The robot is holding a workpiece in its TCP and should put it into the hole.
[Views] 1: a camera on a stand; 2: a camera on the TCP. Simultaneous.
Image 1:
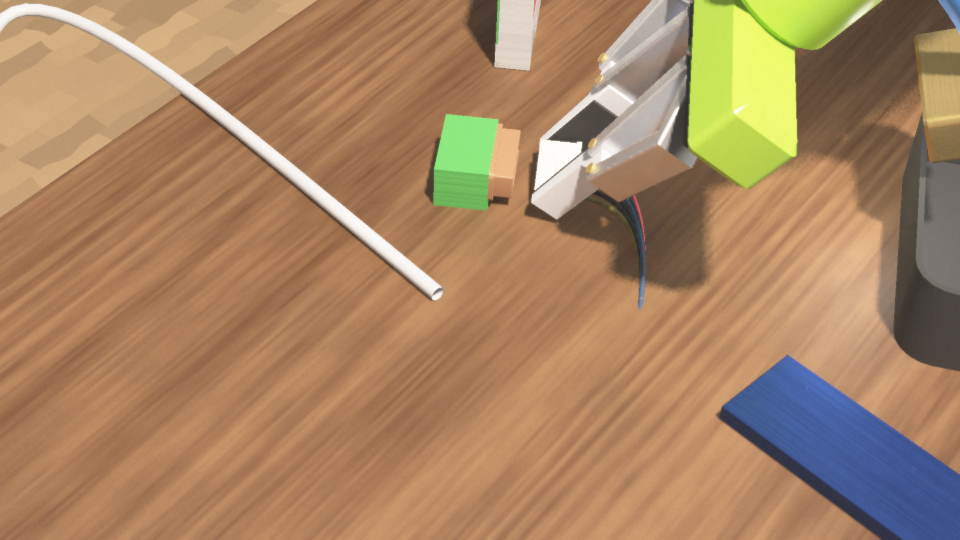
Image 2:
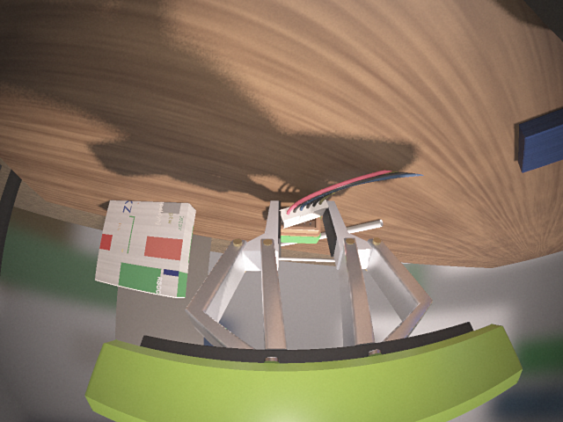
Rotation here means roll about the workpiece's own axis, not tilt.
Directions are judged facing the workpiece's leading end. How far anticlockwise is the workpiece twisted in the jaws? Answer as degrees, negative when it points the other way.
-18
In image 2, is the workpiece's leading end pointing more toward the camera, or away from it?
Away
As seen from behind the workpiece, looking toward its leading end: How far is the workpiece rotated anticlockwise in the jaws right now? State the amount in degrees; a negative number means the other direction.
18
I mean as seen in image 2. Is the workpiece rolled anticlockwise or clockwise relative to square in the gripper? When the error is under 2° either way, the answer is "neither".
Anticlockwise
